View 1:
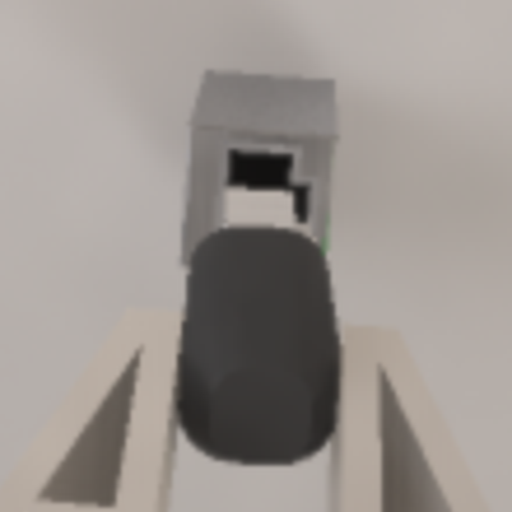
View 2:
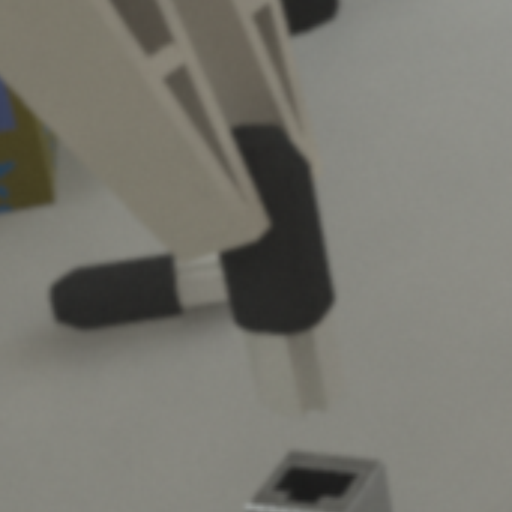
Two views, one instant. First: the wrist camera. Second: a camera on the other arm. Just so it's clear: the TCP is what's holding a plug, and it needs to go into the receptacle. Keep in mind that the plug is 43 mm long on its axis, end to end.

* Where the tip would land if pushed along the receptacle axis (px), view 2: (318, 483)
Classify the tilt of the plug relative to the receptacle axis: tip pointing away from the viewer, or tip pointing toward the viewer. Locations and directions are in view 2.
Away
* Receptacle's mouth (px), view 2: (315, 482)
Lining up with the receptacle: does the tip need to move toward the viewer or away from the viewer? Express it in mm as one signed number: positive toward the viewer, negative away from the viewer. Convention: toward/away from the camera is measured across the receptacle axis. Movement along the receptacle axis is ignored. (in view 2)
-0.6
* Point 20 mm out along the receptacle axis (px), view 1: (249, 262)
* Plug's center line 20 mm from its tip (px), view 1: (257, 313)
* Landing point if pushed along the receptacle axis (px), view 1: (260, 198)
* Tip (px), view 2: (303, 397)
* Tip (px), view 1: (255, 243)
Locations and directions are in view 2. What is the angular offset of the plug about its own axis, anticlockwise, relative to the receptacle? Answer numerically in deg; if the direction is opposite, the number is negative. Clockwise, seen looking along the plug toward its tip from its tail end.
0.0
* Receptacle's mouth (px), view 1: (257, 203)
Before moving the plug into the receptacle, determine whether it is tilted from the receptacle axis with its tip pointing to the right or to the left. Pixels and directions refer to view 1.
Left
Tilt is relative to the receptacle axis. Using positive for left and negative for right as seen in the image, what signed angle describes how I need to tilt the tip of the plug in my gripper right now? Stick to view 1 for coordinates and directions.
-2.8°
